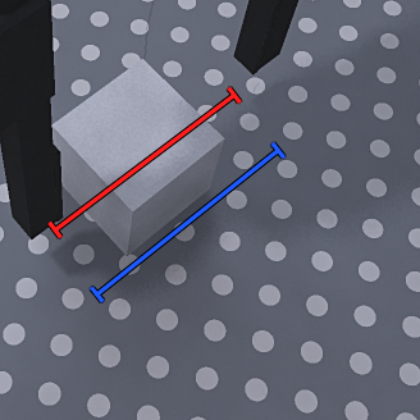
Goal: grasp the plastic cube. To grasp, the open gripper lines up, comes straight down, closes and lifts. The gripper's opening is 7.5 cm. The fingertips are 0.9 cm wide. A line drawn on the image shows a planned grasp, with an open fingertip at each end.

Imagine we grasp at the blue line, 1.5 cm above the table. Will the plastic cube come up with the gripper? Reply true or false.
false
